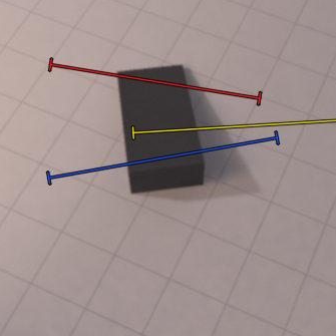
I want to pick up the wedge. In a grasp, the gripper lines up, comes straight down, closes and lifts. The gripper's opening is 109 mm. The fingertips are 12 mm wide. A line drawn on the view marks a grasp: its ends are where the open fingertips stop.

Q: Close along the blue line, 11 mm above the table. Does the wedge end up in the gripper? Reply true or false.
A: true
